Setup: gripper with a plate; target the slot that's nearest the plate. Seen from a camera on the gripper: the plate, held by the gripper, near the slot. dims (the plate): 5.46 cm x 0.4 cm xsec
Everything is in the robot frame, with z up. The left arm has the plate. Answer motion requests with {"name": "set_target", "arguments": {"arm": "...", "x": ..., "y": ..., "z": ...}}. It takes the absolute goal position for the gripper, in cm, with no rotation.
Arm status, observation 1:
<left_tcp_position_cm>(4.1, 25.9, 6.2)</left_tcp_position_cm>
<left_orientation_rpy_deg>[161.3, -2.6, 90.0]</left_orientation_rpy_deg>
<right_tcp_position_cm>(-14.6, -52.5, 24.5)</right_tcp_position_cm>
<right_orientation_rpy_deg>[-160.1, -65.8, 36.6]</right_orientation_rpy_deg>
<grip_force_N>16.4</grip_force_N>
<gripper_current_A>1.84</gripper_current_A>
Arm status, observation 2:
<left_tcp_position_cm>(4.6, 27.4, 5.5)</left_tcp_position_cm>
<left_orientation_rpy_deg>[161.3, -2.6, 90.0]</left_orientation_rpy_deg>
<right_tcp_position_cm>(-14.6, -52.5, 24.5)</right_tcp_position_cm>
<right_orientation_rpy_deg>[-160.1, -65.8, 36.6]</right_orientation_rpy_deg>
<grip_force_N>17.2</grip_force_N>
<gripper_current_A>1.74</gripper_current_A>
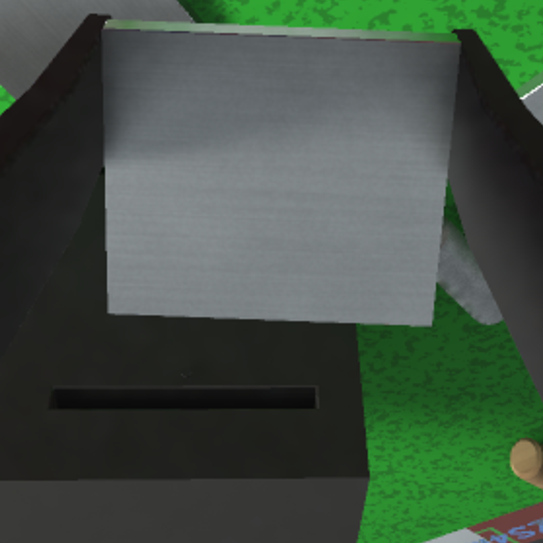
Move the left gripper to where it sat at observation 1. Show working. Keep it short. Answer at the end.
Now at (4.6, 27.4, 5.5)
Move by (-0.5, -1.5, 0.7)
x: 4.6 - 0.5 = 4.1
y: 27.4 - 1.5 = 25.9
z: 5.5 + 0.7 = 6.2
Answer: {"name": "set_target", "arguments": {"arm": "left", "x": 4.1, "y": 25.9, "z": 6.2}}
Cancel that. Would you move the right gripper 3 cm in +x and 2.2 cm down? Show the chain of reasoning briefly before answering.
Now at (-14.6, -52.5, 24.5)
Move by (3.0, 0.0, -2.2)
x: -14.6 + 3.0 = -11.6
y: -52.5 + 0.0 = -52.5
z: 24.5 - 2.2 = 22.3
Answer: {"name": "set_target", "arguments": {"arm": "right", "x": -11.6, "y": -52.5, "z": 22.3}}
